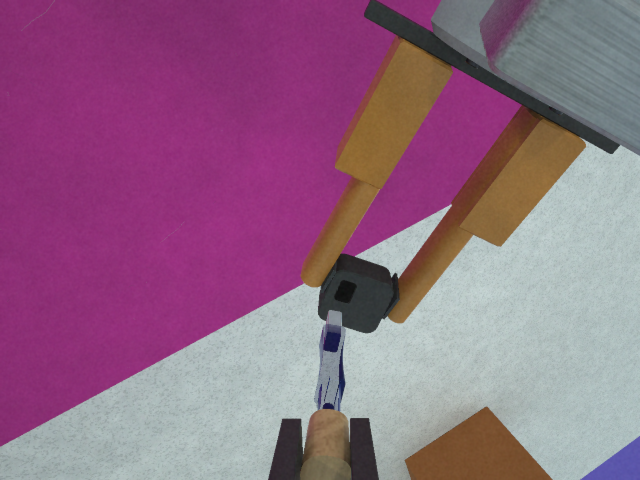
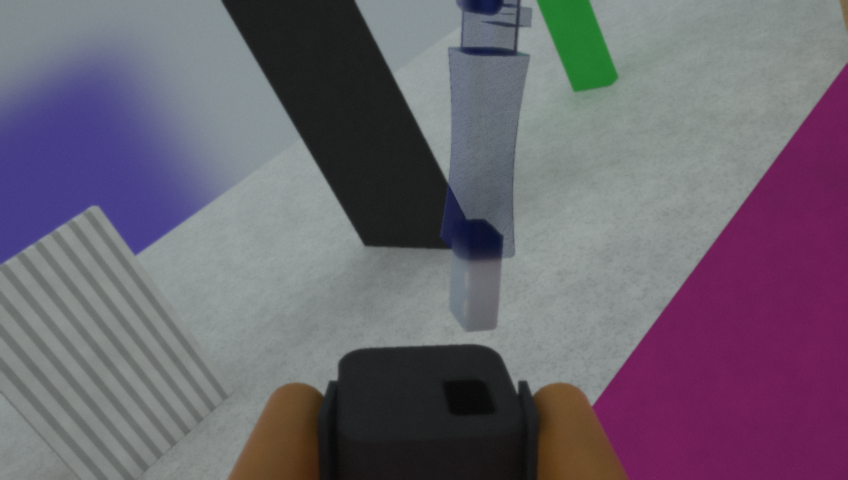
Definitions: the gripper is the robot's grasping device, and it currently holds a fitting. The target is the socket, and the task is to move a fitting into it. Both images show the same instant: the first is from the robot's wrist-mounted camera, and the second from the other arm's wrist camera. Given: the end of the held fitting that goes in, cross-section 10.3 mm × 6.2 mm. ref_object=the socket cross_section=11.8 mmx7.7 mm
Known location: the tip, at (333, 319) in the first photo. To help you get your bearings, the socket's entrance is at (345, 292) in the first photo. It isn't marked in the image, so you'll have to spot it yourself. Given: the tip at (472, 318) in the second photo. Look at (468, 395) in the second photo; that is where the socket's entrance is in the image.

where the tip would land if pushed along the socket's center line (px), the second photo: (470, 365)
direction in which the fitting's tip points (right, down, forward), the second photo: [-0.03, 0.94, 0.34]
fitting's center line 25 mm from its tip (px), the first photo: (331, 353)
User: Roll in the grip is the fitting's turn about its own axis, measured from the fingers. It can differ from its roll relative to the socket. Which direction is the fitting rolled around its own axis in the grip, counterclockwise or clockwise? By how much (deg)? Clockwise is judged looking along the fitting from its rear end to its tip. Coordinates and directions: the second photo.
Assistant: 11.8° clockwise
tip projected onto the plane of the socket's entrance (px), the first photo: (333, 308)
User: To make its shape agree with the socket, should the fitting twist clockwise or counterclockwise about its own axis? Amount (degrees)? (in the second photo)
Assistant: 9.4° clockwise
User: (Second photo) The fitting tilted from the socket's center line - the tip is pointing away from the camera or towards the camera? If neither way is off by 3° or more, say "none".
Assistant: none
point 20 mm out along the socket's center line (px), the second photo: (472, 287)
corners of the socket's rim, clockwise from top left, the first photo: (341, 280), (357, 285), (348, 304), (333, 299)
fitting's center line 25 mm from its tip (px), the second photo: (480, 186)
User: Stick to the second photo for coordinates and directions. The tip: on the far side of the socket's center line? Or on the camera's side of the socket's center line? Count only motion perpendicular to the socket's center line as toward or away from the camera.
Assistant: far side
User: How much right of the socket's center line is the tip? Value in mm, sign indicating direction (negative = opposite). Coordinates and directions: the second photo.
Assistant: 0.1
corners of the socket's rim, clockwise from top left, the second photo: (442, 378), (484, 376), (497, 412), (451, 414)
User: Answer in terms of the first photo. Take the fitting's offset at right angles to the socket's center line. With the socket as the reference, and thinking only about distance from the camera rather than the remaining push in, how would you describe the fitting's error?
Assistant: Further from the camera than the target
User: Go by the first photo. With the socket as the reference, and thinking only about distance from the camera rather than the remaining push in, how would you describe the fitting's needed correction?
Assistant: Closer to the camera
